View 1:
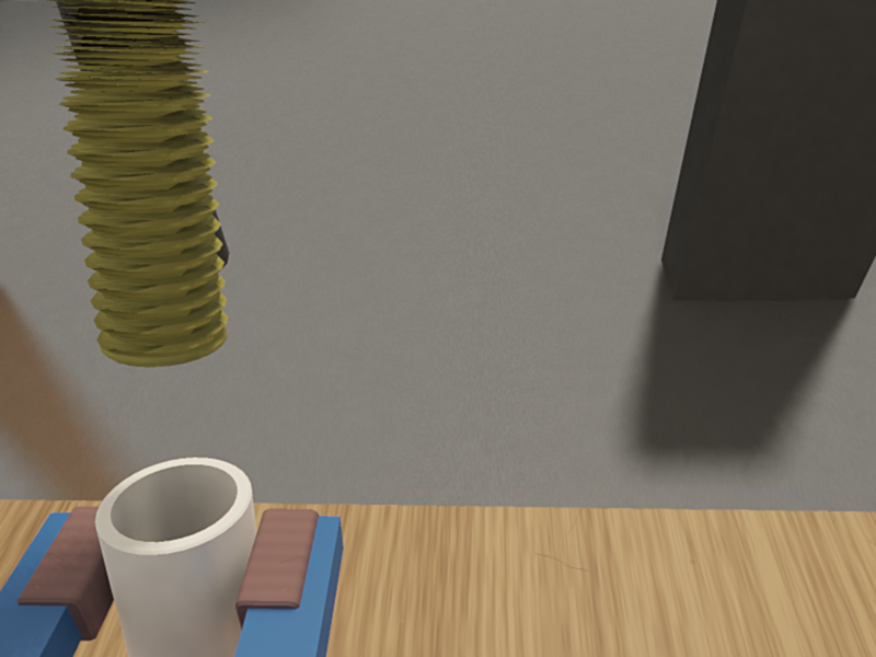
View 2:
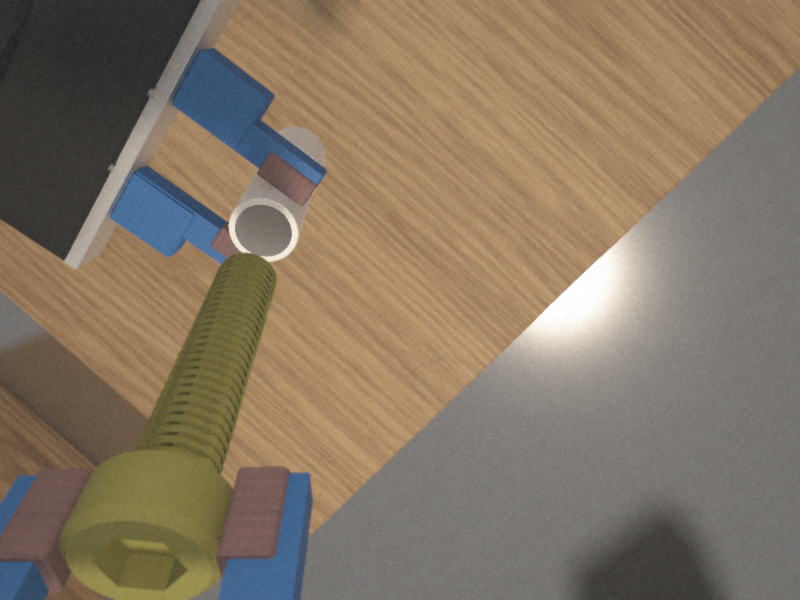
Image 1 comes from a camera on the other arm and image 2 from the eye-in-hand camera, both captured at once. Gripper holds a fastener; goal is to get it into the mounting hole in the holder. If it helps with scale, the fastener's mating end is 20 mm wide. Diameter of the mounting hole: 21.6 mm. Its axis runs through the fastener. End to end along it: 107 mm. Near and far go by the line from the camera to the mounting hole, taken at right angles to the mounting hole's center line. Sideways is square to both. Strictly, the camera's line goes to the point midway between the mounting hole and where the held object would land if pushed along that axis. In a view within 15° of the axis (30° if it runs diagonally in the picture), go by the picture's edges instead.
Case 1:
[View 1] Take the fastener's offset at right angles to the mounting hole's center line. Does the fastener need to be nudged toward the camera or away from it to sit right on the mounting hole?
Toward it
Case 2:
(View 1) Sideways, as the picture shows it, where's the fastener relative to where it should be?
Too far right
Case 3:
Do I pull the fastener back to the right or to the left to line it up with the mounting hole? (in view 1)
left
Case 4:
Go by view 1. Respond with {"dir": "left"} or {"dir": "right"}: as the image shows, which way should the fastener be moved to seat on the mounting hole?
{"dir": "left"}
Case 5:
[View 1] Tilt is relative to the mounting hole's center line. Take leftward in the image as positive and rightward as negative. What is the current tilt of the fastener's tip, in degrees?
2°
